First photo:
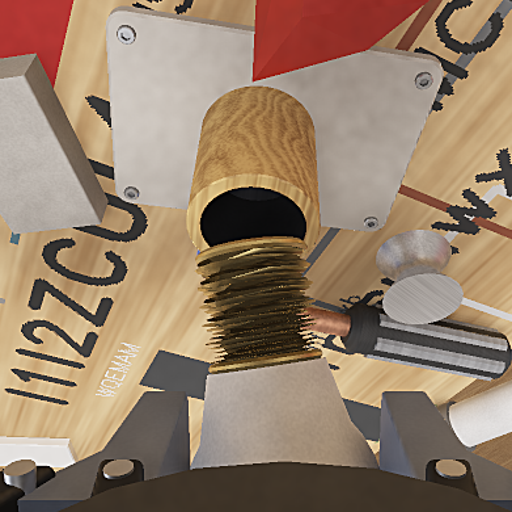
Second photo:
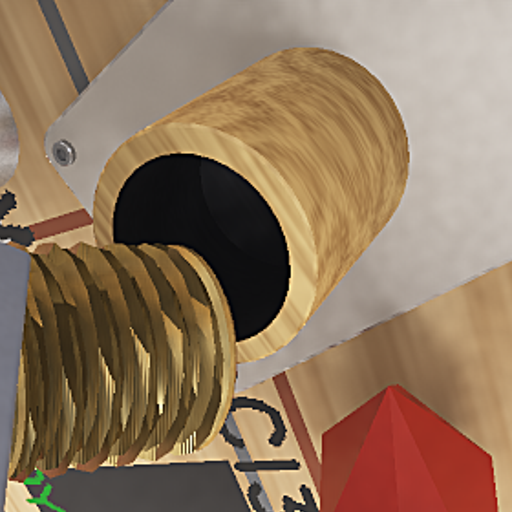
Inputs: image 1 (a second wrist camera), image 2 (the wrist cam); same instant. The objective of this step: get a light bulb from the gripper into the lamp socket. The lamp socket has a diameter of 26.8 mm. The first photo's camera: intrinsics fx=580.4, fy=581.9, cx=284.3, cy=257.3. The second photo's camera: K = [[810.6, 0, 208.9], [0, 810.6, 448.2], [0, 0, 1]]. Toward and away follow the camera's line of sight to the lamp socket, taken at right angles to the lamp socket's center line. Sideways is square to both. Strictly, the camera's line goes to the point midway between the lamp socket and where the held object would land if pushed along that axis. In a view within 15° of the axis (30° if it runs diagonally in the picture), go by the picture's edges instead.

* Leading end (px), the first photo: (250, 249)
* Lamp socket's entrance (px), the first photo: (253, 228)
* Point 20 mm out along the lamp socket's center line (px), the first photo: (250, 288)
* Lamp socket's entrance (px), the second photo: (197, 254)
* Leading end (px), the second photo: (182, 350)
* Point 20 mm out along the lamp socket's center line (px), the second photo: (116, 325)
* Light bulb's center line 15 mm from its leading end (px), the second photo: (67, 359)
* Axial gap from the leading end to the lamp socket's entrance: 15 mm
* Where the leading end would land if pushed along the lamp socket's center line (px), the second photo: (235, 296)
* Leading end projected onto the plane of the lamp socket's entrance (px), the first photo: (252, 205)
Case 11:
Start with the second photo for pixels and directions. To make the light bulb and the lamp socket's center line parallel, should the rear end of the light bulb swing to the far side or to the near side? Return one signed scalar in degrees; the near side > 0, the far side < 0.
+11
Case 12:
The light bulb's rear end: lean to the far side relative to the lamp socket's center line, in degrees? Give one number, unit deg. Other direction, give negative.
+11
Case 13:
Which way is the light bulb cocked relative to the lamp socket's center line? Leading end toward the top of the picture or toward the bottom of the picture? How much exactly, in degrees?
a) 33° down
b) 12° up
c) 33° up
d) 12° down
a
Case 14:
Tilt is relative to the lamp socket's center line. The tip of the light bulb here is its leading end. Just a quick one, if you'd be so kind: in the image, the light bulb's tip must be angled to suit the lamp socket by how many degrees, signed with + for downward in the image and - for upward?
-33°
